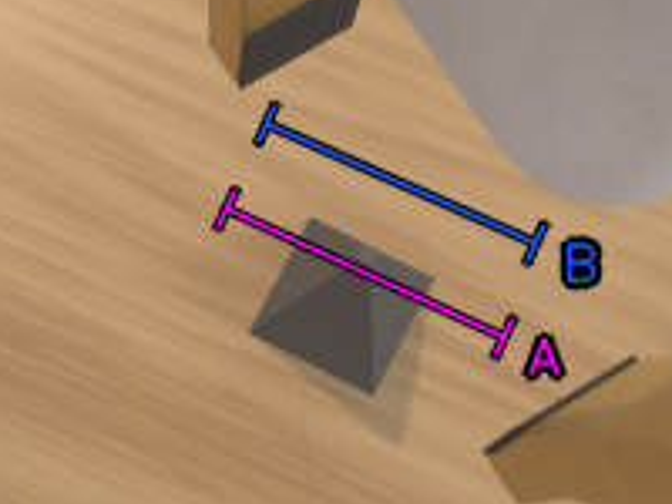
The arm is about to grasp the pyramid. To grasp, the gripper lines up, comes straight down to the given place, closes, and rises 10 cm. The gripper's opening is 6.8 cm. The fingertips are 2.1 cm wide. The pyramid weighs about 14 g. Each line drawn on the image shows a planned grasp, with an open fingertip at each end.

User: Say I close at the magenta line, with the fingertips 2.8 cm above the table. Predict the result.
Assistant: It's held firmly, and lifts cleanly.
